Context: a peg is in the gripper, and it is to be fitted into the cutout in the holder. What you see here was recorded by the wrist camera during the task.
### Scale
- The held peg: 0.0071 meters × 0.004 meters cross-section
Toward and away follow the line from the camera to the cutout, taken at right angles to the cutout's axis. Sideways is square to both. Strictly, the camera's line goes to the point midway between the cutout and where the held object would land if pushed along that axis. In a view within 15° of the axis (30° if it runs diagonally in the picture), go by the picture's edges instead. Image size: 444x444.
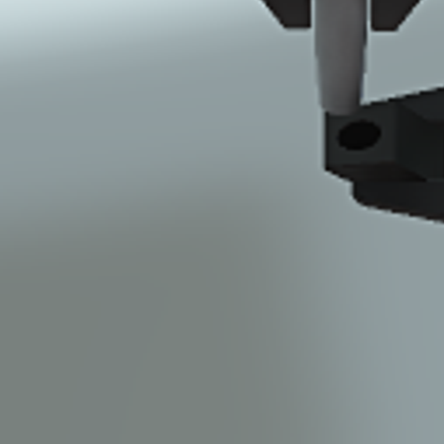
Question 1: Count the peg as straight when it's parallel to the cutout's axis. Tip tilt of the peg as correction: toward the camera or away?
As correction, the tip should be tilted 23° toward the camera.

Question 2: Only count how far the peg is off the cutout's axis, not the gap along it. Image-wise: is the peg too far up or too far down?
Too far up

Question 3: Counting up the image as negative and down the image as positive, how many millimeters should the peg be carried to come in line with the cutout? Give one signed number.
+3 mm

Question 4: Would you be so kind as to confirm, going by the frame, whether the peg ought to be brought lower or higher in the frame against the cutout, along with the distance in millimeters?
Lower, 3 mm

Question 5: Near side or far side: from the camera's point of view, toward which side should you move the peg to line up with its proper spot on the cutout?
Near side

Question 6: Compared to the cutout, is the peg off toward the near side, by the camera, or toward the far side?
Toward the far side, 2 mm.

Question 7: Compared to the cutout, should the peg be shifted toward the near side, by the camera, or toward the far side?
Toward the near side, 2 mm.

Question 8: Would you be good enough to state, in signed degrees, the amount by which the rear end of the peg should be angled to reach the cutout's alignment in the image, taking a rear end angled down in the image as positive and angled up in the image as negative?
+13°

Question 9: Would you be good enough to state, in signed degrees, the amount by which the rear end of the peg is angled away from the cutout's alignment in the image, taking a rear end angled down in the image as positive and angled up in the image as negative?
-13°
